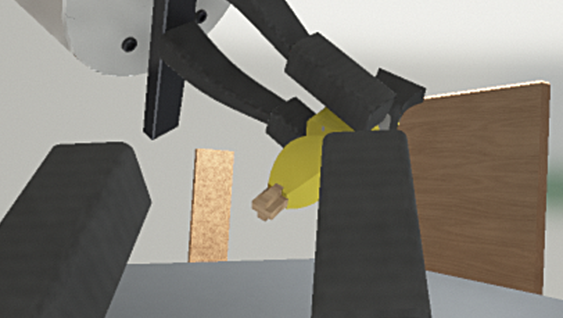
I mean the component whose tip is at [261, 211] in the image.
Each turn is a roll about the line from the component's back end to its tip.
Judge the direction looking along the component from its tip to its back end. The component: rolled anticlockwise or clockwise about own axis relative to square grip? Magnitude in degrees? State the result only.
anticlockwise, 14°
